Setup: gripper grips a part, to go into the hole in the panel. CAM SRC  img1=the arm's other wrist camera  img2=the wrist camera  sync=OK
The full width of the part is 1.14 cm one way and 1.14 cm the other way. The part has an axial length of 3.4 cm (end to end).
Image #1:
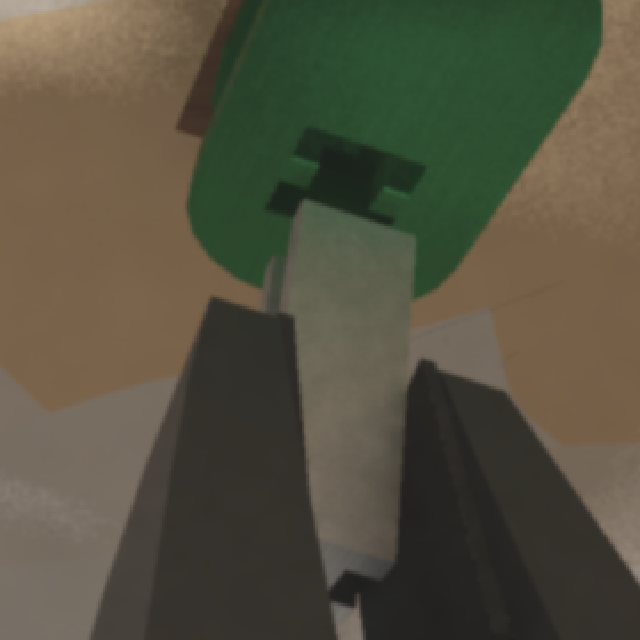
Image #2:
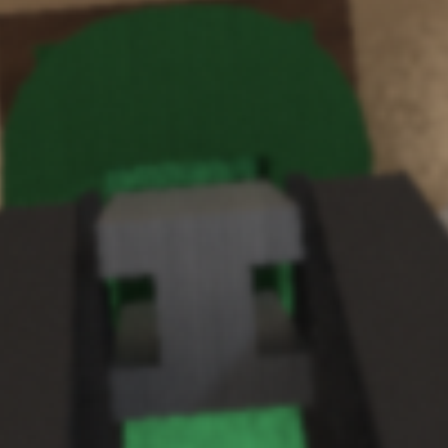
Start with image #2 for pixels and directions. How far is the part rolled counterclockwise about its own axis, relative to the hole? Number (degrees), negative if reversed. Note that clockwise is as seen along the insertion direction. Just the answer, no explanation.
0

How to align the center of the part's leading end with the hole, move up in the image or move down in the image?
Up
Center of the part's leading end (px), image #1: (338, 254)
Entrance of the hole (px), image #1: (344, 189)
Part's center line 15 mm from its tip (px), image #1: (324, 377)
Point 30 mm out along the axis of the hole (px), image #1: (315, 430)
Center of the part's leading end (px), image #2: (195, 262)
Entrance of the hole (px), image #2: (192, 243)
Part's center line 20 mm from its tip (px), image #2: (201, 289)
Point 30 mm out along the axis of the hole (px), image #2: (201, 281)
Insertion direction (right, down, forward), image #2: [0.06, 0.10, 0.99]
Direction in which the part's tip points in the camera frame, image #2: [0.06, 0.10, 0.99]
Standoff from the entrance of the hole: 10 mm
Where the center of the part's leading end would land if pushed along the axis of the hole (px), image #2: (193, 251)
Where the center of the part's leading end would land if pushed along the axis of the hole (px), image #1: (347, 185)
